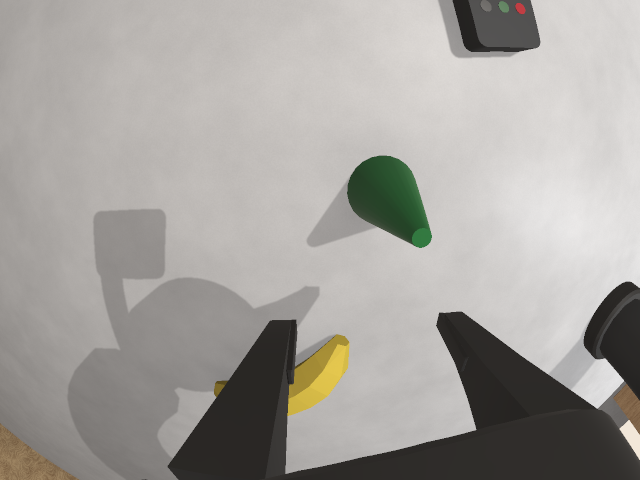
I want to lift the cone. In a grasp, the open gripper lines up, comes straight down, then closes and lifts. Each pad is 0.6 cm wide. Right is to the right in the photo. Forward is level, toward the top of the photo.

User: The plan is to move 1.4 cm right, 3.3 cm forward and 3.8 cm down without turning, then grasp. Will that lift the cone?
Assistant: No

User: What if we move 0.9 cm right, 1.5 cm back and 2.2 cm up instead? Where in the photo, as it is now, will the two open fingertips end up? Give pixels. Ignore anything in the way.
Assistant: [324, 406] and [469, 390]

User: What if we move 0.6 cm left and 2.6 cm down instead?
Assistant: [286, 284] and [403, 281]
